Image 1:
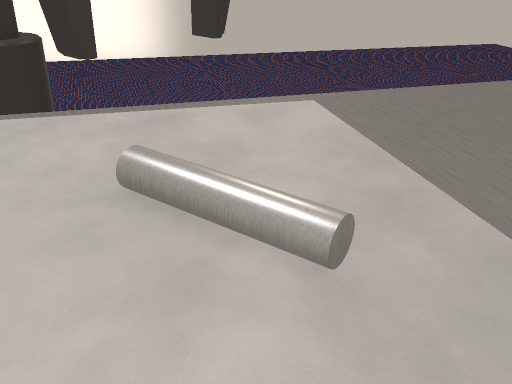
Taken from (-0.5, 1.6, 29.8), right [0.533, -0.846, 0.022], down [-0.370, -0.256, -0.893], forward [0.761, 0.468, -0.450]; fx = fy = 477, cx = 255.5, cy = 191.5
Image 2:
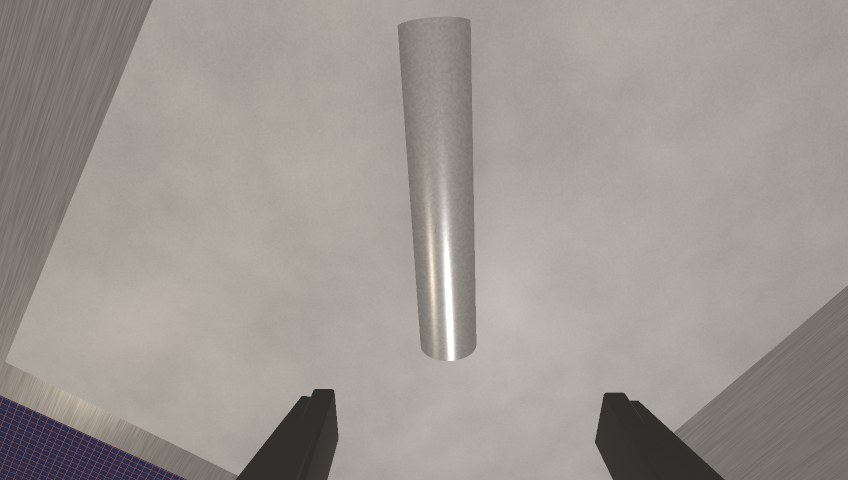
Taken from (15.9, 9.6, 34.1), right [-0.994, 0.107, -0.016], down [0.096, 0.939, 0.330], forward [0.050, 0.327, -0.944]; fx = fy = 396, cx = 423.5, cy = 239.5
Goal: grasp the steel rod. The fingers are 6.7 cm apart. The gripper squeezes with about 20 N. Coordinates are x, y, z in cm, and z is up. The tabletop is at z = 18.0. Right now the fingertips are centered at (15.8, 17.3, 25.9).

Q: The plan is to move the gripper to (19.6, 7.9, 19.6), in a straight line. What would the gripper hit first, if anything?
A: The steel rod

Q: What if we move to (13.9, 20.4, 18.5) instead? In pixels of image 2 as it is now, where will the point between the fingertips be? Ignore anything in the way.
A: (499, 345)

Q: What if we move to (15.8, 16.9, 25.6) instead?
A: (464, 393)
